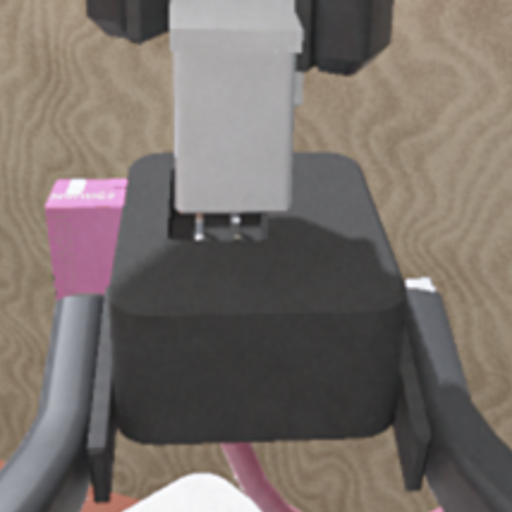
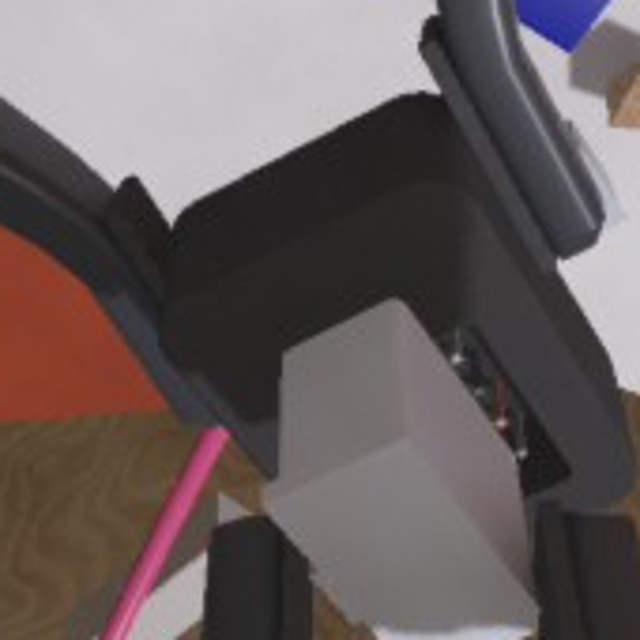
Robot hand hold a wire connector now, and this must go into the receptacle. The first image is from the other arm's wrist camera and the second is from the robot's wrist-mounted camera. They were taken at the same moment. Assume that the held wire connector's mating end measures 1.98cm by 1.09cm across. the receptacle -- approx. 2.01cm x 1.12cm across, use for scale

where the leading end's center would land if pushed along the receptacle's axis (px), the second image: (398, 347)
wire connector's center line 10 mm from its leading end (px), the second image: (407, 492)
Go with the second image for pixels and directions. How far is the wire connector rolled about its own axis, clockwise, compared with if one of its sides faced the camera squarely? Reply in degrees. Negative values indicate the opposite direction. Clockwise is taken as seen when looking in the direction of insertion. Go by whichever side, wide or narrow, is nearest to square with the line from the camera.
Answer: -28
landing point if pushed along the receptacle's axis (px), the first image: (229, 244)
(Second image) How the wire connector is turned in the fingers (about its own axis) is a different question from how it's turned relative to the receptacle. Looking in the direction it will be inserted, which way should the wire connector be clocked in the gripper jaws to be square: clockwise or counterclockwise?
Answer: Clockwise
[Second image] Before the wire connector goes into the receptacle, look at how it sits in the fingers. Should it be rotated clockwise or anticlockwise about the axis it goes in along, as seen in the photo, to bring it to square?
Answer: It should be rotated clockwise.
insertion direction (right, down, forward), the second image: [-0.07, -0.61, 0.79]
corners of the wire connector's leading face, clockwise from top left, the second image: (276, 353), (398, 292), (520, 460), (406, 513)
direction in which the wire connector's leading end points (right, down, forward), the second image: [-0.07, -0.61, 0.79]
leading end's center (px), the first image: (229, 172)
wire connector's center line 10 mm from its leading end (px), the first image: (230, 79)
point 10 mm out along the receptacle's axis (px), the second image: (479, 504)
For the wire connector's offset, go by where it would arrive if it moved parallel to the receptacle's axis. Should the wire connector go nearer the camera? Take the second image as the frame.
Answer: No
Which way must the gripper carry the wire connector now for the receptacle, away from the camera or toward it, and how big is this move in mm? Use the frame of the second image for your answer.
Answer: Away from the camera, 9 mm.
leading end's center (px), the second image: (402, 409)
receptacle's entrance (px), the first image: (217, 200)
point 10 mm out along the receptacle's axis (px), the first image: (217, 120)
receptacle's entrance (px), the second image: (470, 427)
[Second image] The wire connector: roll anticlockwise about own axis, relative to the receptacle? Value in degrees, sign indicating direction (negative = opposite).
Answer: 1
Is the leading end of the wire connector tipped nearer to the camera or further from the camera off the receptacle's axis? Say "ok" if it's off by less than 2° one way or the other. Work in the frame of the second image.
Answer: ok
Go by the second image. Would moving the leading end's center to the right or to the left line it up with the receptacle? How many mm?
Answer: 6 mm right
